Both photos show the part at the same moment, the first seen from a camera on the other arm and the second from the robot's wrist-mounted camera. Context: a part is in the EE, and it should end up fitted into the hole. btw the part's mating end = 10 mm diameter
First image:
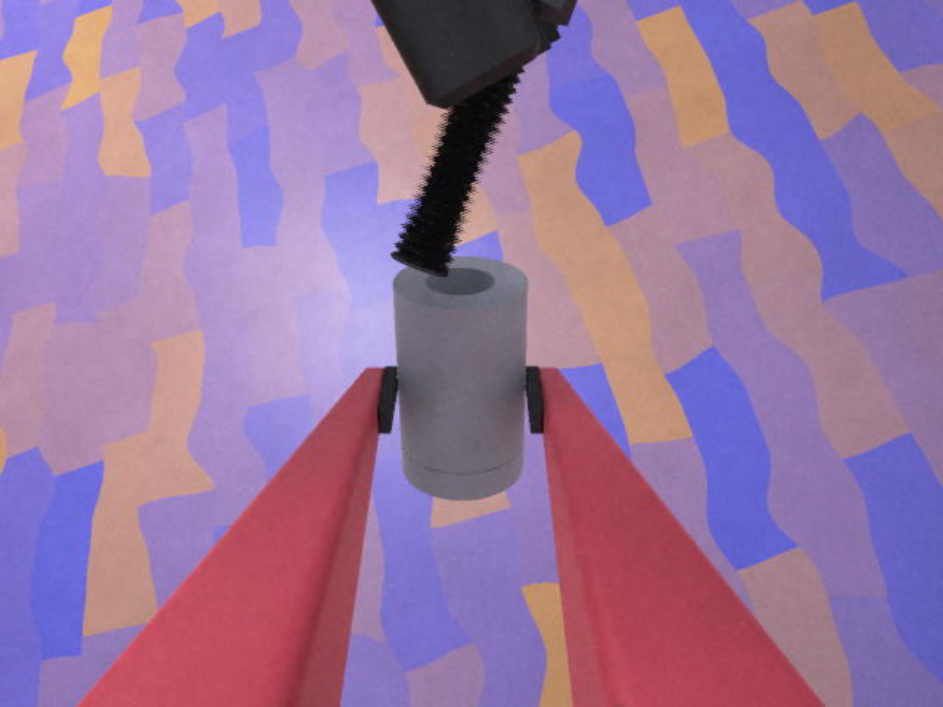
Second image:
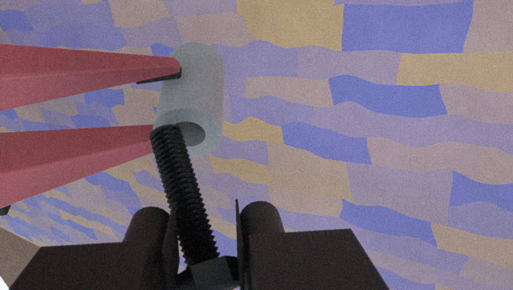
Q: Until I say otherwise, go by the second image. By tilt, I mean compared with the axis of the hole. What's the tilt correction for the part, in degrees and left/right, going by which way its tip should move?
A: 22.7° right
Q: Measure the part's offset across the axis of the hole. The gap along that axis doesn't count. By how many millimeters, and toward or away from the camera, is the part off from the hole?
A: 4.1 mm toward the camera.
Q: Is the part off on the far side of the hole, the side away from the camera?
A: No
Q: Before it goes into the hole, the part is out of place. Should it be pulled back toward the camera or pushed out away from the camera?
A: Pushed out
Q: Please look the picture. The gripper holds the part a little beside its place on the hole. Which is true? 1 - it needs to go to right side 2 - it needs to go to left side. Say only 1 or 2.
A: 1
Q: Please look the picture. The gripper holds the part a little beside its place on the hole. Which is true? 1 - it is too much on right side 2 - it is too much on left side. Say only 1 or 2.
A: 2
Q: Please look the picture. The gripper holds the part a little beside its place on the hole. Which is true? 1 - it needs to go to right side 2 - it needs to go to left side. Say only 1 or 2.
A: 1
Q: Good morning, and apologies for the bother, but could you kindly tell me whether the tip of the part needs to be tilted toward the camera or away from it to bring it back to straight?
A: Away
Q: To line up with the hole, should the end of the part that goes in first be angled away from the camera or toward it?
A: away
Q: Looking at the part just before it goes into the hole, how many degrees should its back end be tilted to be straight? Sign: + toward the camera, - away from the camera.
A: +14.6°
